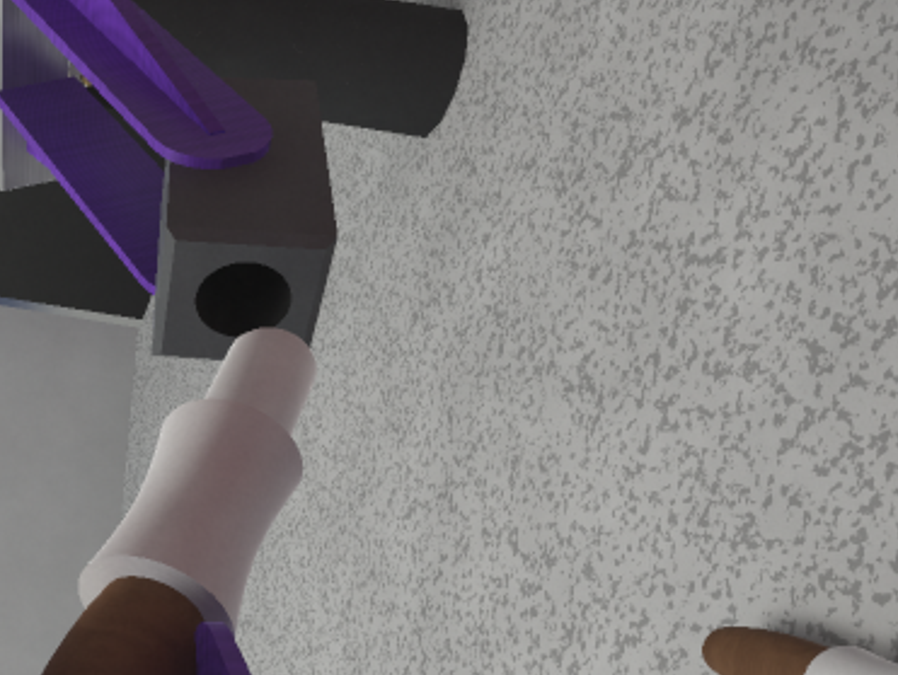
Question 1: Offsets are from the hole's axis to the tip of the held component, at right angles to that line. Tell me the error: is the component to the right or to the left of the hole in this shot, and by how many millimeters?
To the right, 4.5 millimeters
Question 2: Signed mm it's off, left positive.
-4.5 mm
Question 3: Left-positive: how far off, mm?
-4.5 mm
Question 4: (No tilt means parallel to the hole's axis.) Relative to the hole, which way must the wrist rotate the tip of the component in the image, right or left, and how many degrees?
Left, 18 degrees
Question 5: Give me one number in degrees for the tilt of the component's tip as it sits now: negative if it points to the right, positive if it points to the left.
-18°
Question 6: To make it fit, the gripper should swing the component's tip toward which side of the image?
Left
